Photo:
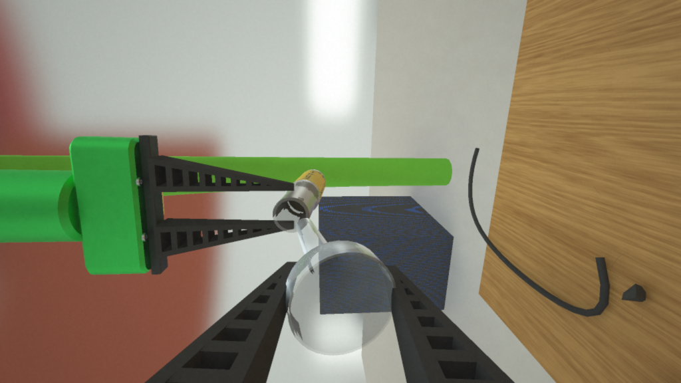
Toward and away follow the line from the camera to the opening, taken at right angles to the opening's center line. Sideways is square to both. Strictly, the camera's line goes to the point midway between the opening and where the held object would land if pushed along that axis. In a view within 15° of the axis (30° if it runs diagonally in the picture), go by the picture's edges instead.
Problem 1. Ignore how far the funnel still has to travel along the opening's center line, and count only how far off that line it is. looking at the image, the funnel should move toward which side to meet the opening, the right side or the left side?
the left side
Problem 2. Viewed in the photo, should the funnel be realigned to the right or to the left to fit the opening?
Left
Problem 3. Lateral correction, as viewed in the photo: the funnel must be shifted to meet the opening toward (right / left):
Left
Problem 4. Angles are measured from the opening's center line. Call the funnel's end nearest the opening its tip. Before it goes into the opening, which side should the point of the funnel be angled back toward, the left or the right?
It should be angled back toward the right.
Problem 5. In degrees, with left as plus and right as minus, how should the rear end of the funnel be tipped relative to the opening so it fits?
+15°
